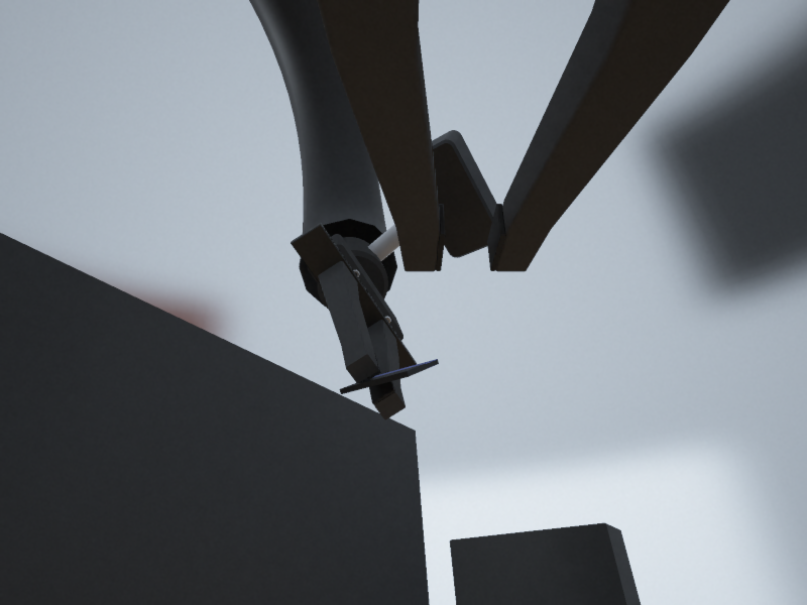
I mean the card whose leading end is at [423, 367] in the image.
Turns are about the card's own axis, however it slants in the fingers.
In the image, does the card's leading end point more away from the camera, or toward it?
toward
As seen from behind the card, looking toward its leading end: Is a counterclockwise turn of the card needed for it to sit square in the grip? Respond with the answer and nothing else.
no
